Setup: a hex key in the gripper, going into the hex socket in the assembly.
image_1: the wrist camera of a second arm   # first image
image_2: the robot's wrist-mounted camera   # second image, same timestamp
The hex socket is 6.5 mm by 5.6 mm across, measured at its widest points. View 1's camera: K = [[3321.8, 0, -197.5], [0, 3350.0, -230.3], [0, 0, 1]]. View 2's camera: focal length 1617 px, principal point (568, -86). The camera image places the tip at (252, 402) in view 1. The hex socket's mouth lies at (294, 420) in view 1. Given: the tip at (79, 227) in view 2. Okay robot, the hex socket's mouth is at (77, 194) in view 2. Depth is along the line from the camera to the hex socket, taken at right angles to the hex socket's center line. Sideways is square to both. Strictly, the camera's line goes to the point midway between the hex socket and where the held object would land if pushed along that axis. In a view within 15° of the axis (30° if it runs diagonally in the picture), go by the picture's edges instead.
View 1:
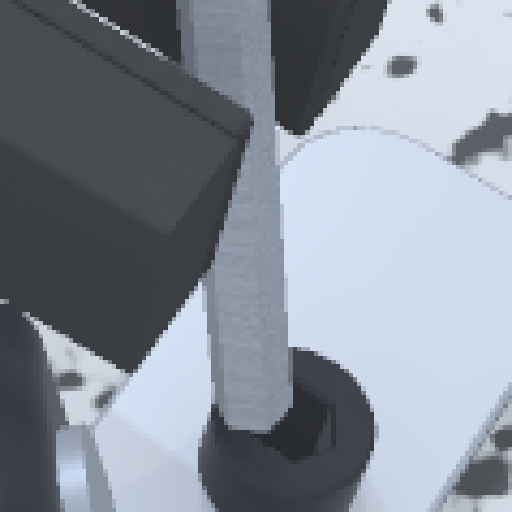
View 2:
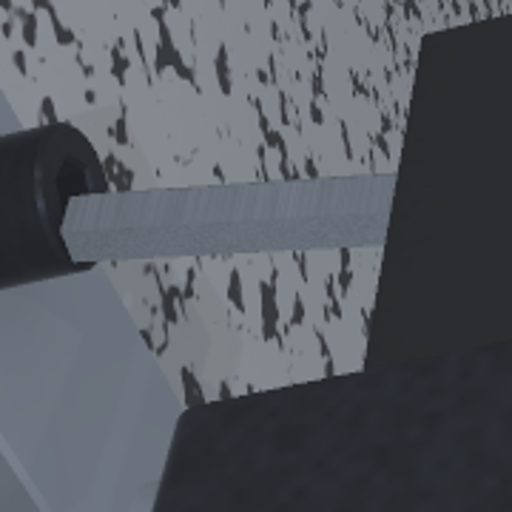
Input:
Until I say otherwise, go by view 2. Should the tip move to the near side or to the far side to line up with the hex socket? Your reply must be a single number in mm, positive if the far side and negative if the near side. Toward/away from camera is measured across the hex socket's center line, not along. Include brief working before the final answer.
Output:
View 2: tip at (79, 227), hex socket at (77, 194)
View 1: tip at (252, 402), hex socket at (294, 420)
Let g be the gap along the axis, d the offset away from view 2's camera, and s the offset downward in view 2
s ≈ 2.7 mm
In view 2 it looks -0.3 mm out along the axis: 0.9 g + 0.45 d = -0.3
In view 1 it looks 0.1 mm out along the axis: 0.46 g - 0.67 d - 0.59 s = 0.1
Solving: g = 0.7 mm, d = -2.1 mm
=> 2.1
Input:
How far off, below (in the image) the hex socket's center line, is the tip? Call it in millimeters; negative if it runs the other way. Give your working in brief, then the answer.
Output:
Tip at (79, 227), hex socket at (77, 194)
Gap along the axis ≈ 0.7 mm
Pushed straight in, it lands at (72, 229)
Its miss has a component of 32.5 px toward the bottom of the picture
Scale that way ≈ 12.26 px/mm
Offset = 32.5 / 12.26 = 2.7 mm
=> 2.7
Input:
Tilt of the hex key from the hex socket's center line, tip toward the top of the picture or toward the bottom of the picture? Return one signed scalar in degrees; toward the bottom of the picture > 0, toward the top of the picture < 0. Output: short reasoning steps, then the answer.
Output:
Tip at (79, 227)
20 mm back along its center line: (300, 214)
If it were straight, that would be at (310, 175)
The difference has a component of 34.4 px toward the bottom of the picture
At about 12.83 px/mm, that's 34.4 / 12.83 = 2.7 mm
Its rear end leans asin(2.7 / 20) = 8° that way, so its tip points toward the top of the picture
=> -8
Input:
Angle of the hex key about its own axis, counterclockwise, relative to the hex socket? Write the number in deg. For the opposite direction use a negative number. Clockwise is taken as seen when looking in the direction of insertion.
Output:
23
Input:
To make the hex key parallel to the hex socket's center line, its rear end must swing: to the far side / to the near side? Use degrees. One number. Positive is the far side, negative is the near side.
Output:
9
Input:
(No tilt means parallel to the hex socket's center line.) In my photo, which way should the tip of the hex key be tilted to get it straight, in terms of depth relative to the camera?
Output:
Toward the camera
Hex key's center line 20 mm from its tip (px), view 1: (241, 253)
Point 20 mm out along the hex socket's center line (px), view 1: (338, 297)
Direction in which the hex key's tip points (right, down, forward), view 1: [0.14, 0.66, 0.74]
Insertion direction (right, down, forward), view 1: [-0.04, 0.59, 0.81]
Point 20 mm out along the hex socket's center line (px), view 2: (304, 143)
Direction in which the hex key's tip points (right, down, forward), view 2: [-0.95, 0.11, 0.30]
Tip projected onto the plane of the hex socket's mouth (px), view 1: (251, 406)
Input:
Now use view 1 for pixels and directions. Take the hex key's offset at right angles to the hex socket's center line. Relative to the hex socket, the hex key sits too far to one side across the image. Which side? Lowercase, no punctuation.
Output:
left
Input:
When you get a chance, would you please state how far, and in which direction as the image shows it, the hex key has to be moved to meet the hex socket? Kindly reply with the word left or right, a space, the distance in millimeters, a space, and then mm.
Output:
right 3.3 mm
